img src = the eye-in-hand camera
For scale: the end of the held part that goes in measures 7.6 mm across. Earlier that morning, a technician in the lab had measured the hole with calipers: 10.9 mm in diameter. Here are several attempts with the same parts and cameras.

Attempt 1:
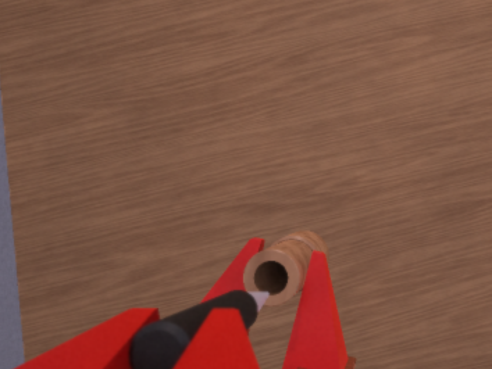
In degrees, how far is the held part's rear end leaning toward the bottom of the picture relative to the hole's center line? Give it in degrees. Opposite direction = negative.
-4

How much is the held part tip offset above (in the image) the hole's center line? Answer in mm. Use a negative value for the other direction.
0.0

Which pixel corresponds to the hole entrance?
[271, 278]

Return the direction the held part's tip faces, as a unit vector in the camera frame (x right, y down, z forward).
[-0.01, 0.12, 0.99]

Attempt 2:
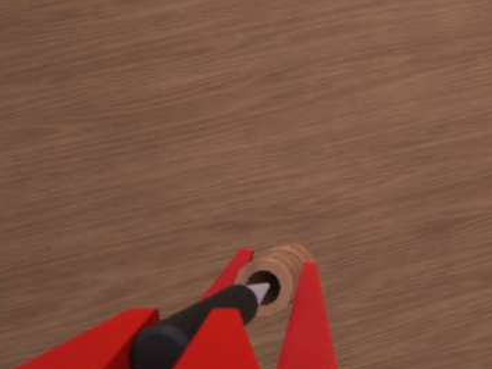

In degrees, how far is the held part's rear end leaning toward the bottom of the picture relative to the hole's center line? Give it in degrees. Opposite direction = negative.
0

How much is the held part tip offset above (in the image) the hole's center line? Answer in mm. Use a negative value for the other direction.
3.8

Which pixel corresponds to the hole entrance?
[262, 288]

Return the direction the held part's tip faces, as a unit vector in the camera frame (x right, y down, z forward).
[-0.01, 0.08, 1.00]

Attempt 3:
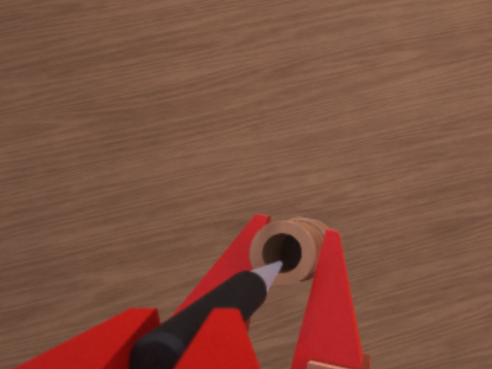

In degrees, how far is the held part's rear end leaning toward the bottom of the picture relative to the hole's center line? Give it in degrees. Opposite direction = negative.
7

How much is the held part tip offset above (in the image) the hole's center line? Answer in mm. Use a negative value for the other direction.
-2.7

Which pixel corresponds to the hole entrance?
[282, 253]

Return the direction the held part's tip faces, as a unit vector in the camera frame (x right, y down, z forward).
[0.04, -0.01, 1.00]

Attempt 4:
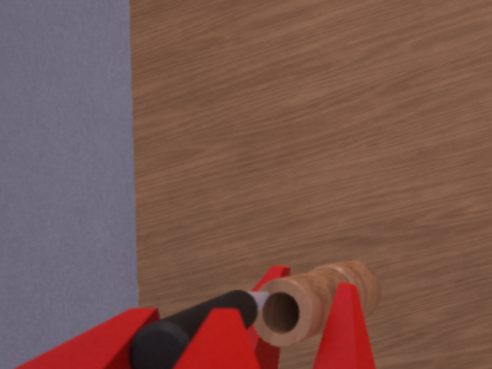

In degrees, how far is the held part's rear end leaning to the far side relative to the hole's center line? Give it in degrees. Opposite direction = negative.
-17

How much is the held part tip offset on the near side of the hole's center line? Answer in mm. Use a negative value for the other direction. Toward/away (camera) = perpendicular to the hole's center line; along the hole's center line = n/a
-2.8

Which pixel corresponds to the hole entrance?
[280, 312]

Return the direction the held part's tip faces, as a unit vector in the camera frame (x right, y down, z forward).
[-0.01, 0.12, 0.99]

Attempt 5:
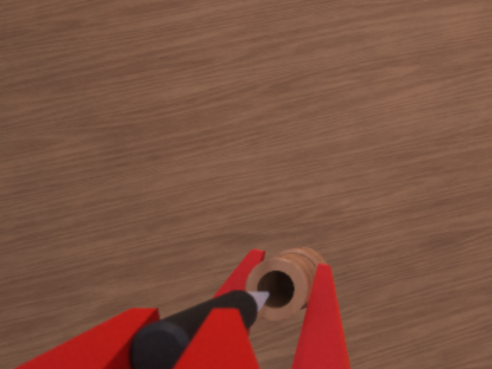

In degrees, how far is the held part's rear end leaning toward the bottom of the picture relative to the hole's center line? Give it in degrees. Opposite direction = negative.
0

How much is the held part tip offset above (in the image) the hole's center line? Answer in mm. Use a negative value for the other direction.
0.0

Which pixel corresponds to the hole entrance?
[275, 289]

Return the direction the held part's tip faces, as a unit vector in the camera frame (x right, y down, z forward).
[-0.01, 0.12, 0.99]

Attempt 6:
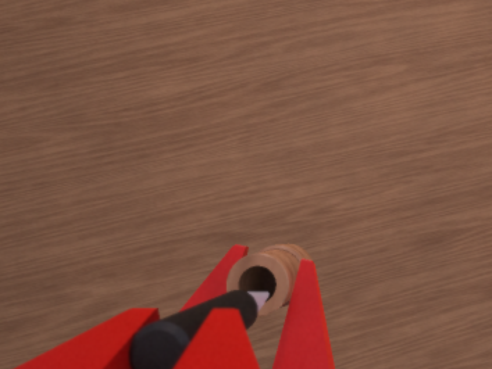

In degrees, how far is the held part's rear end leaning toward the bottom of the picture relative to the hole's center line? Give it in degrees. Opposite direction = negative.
0

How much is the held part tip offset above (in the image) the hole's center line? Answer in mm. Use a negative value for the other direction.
-1.5

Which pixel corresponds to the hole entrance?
[257, 285]

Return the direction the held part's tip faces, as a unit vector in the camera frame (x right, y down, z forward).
[-0.01, 0.12, 0.99]

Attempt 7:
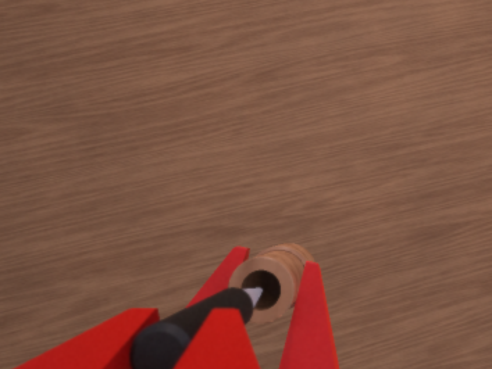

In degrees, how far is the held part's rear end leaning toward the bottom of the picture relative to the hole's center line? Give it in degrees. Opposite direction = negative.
0

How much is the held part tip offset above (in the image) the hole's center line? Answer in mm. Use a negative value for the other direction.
0.2

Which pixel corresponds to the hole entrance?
[260, 290]

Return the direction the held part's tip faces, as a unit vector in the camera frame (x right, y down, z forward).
[-0.03, 0.10, 0.99]
